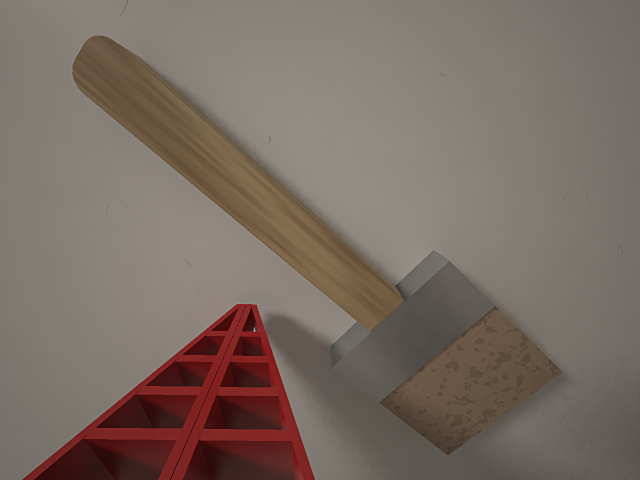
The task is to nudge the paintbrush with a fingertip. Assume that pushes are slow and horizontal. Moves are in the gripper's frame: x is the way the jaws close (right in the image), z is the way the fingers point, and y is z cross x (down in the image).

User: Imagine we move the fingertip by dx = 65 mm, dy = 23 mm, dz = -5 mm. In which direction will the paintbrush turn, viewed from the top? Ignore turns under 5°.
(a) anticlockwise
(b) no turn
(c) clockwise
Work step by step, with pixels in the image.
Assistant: The push goes from (248, 314) to (403, 366).
In the image, it goes mostly right.
The center of mass is at (380, 305).
The push's line passes below the center of mass.
Pushing right, below the center of mass, turns it counterclockwise.
Answer: a
